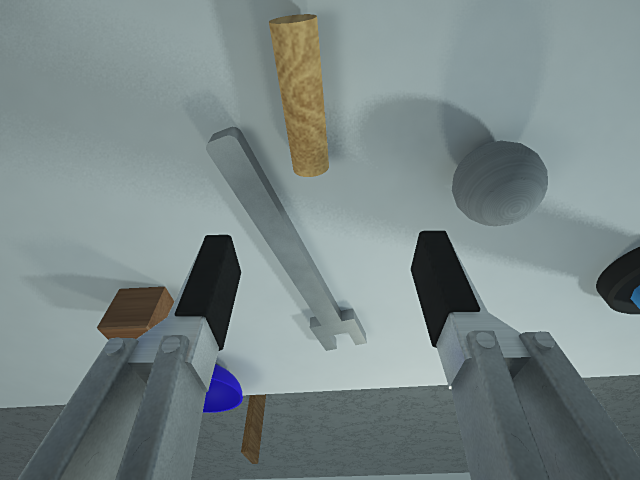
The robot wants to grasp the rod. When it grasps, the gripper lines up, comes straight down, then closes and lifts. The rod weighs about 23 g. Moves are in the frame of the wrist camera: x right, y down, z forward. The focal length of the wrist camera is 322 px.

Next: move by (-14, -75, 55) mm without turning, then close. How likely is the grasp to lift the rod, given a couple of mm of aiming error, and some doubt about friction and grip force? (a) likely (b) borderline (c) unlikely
c

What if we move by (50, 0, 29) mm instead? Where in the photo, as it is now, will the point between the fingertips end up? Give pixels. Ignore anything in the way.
(428, 250)

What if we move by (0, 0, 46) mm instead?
(323, 249)

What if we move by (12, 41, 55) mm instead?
(345, 322)

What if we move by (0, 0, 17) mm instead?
(324, 251)
